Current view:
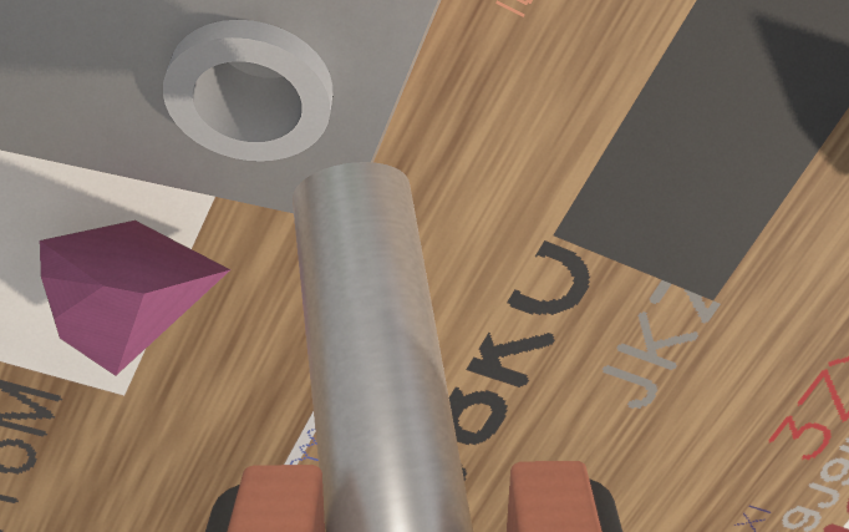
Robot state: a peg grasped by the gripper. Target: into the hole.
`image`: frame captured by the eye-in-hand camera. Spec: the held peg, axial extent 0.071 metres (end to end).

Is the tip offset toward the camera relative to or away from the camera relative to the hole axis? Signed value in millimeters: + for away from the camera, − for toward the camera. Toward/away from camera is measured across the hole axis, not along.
-8.3
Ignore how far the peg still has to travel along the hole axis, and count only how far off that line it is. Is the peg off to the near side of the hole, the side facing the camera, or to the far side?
near
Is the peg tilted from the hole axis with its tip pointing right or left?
Left
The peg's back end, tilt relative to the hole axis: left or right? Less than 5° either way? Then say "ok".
Right
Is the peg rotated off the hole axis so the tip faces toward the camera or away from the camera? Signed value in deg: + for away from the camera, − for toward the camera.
-11
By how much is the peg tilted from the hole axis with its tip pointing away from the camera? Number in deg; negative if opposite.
-11
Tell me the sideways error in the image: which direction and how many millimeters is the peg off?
Right, 18.6 mm
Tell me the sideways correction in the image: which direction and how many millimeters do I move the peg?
Left, 18.6 mm
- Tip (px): (351, 193)
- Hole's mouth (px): (247, 103)
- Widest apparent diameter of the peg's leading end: 118 px
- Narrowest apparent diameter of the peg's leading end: 57 px
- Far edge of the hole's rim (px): (243, 141)
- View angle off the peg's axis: 61°
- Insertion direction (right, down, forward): [-0.03, -0.71, 0.71]
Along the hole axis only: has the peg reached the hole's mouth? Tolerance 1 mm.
No
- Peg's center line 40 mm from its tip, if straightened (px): (326, 445)
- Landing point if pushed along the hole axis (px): (362, 88)
